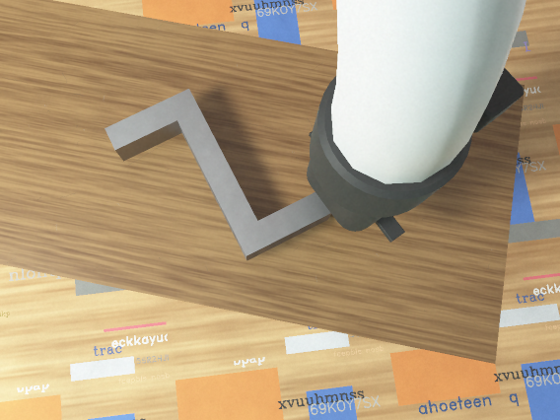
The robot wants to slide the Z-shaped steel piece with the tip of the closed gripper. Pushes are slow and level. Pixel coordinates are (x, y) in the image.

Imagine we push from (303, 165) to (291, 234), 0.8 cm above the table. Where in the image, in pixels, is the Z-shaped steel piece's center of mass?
(218, 174)

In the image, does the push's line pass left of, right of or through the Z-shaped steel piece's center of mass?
Right of it

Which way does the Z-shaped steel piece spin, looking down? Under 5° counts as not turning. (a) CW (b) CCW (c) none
a
